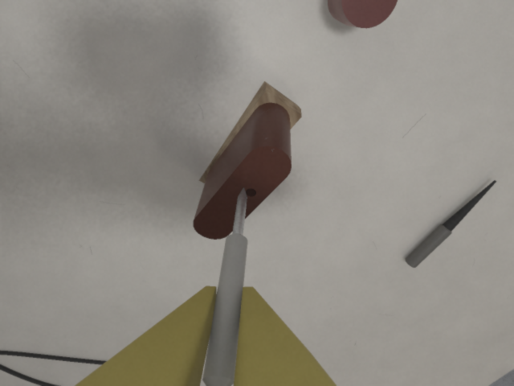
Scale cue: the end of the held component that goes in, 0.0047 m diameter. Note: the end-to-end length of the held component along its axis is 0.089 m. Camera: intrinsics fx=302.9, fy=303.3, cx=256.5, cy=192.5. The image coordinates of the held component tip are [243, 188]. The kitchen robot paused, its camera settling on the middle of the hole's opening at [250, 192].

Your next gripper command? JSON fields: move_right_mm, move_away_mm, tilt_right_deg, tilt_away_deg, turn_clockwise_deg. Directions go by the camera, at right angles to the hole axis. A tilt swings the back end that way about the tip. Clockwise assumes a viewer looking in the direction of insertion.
{"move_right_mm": 4.0, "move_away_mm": 2.4, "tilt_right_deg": -1, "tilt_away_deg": -1, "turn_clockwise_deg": 0}
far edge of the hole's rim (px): [250, 196]
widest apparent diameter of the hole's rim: 11 px
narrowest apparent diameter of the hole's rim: 8 px
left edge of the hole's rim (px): [245, 191]
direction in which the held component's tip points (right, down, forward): [0.06, -0.68, 0.73]
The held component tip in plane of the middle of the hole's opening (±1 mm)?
yes
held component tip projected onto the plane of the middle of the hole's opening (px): [243, 187]
